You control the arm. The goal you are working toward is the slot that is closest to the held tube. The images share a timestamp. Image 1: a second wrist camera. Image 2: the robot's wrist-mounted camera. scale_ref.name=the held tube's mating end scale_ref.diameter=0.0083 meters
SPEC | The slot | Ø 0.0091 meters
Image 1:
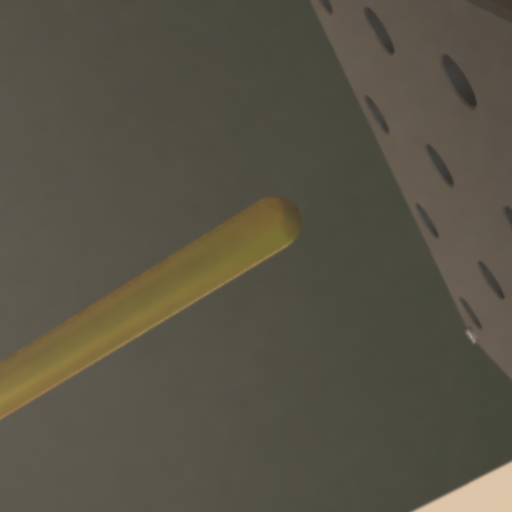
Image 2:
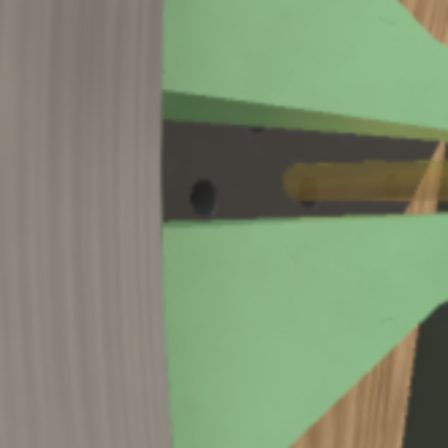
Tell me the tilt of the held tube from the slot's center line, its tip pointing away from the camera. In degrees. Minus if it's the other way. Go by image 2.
2.1
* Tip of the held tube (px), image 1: (297, 208)
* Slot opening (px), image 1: (458, 81)
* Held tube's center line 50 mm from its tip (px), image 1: (26, 374)
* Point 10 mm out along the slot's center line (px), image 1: (393, 123)
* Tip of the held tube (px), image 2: (286, 182)
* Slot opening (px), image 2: (204, 198)
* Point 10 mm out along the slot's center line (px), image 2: (232, 197)
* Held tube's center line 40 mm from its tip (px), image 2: (430, 180)
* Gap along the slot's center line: 27.7 mm
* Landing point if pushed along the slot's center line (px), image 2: (202, 184)
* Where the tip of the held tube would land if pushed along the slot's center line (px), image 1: (470, 98)

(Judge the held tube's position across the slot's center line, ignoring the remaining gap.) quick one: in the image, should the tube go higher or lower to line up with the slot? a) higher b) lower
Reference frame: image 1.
a

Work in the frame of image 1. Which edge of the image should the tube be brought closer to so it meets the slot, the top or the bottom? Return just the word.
top

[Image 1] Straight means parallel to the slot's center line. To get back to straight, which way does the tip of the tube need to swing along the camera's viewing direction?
Toward the camera

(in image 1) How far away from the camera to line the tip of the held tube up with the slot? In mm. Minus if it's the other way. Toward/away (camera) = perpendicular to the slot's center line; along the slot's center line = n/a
1.2

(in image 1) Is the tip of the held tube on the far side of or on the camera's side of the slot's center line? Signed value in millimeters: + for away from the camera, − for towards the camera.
-1.2
